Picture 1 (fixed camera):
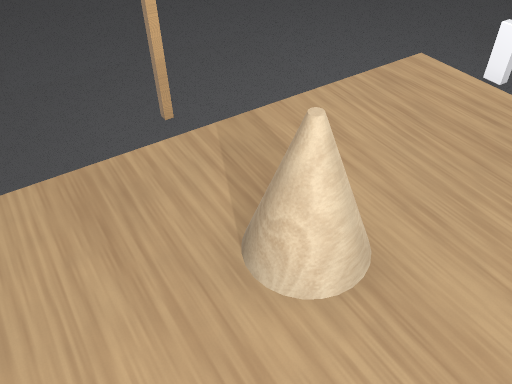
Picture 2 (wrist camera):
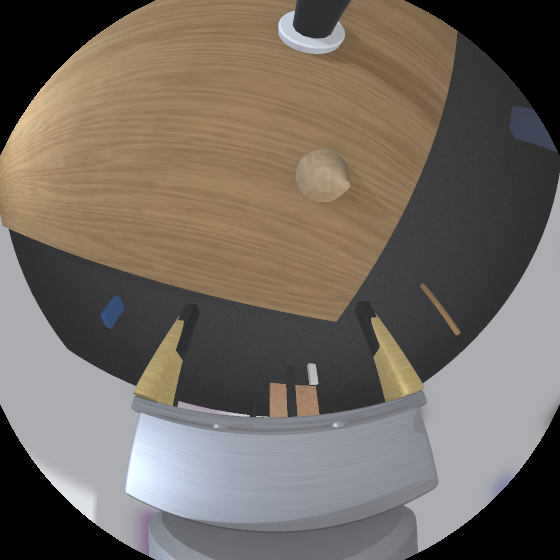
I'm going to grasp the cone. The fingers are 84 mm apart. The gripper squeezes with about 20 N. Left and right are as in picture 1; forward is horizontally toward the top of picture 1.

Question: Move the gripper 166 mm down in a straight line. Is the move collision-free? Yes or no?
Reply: Yes
